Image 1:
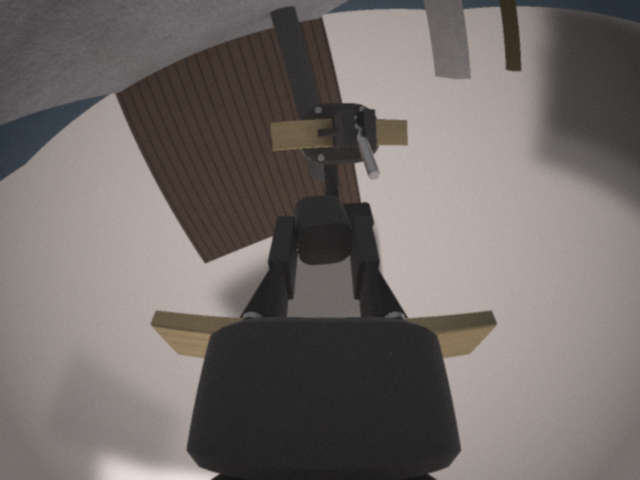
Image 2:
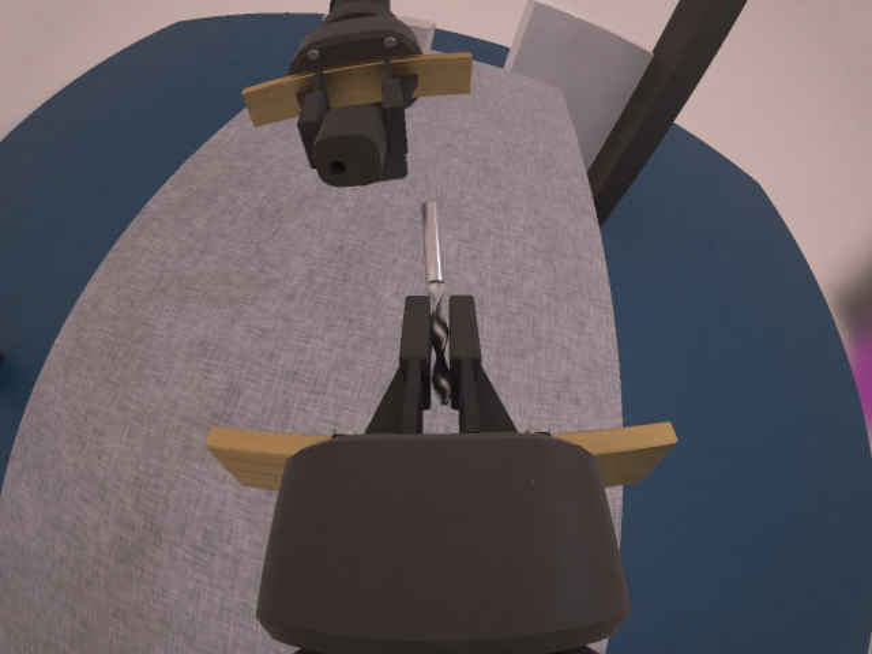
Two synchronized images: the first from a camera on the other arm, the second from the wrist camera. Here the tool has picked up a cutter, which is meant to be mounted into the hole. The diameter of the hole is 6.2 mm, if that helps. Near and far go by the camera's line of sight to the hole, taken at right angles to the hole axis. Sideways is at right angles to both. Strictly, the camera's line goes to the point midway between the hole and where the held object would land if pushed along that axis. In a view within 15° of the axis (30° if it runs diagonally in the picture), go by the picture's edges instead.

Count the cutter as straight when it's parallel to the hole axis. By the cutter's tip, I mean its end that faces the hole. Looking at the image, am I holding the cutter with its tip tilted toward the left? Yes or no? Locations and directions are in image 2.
Yes
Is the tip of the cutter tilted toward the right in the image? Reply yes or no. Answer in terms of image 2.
no
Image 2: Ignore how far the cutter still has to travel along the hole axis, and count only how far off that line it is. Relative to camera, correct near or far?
Near
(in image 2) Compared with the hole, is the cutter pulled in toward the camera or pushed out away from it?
Pushed out
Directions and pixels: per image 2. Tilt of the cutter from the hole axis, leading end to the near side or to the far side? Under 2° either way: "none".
near side
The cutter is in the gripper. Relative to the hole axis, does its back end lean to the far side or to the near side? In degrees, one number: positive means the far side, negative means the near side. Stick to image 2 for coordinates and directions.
10
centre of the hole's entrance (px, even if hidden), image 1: (310,212)
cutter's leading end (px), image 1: (374,175)
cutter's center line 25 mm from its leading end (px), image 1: (364,146)
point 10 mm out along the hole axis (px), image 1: (308,201)
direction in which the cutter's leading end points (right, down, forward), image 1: [0.08, 0.80, -0.59]
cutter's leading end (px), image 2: (429,204)
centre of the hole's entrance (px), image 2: (336,168)
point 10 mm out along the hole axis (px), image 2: (331,187)
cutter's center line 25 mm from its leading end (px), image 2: (434,269)
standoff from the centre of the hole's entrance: 5.3 mm
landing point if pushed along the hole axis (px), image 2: (429,194)
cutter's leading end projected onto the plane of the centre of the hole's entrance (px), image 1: (378,180)
